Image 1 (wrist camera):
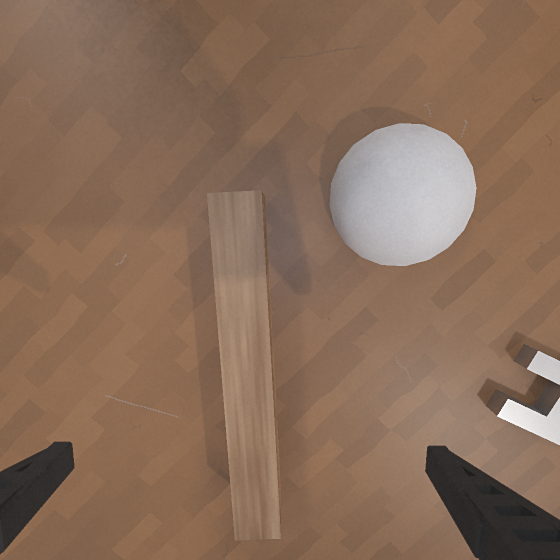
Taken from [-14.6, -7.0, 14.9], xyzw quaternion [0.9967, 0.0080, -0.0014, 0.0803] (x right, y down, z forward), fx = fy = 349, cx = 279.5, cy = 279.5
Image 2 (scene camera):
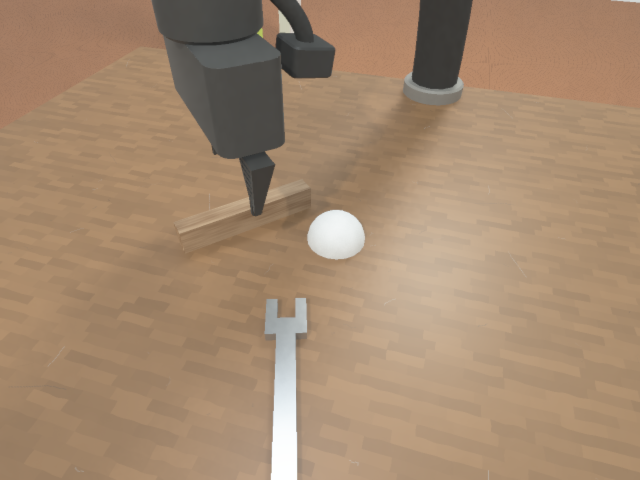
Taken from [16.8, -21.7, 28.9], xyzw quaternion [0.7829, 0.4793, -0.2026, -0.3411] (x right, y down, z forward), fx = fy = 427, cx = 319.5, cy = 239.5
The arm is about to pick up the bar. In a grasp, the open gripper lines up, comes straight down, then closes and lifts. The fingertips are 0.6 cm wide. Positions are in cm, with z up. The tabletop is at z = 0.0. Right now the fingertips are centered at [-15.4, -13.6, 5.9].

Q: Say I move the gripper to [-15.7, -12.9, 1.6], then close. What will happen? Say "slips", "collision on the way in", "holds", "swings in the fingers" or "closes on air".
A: holds

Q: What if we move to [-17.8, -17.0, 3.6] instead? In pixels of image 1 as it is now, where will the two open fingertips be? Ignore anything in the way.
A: [51, 497] and [326, 500]

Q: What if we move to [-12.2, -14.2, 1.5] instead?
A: [213, 399] and [457, 401]
